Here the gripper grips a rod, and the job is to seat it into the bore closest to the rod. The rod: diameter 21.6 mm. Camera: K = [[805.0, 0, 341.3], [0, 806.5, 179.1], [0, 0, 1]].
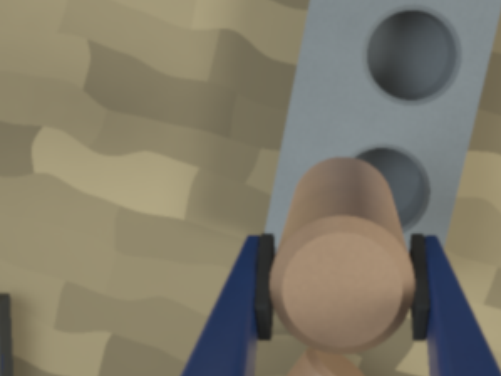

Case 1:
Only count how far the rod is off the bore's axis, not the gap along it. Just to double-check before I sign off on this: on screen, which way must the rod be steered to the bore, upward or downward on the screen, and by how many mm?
Downward, 2.9 mm
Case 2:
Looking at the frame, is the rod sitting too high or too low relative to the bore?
Too high
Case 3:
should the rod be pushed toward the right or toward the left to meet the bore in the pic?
toward the right
